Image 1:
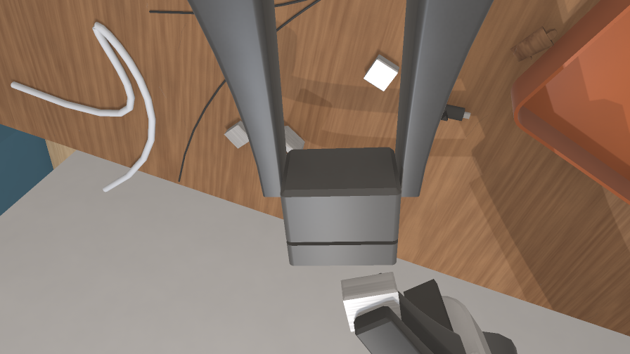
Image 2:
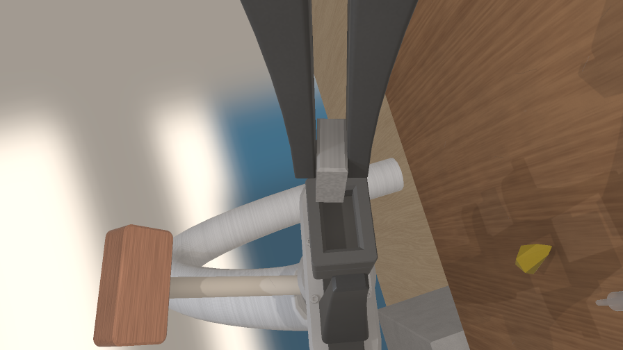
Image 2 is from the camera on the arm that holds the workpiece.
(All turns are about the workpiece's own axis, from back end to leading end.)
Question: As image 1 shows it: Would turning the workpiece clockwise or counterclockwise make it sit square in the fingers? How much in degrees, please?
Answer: 0.0 degrees
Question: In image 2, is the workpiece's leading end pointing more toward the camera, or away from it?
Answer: away
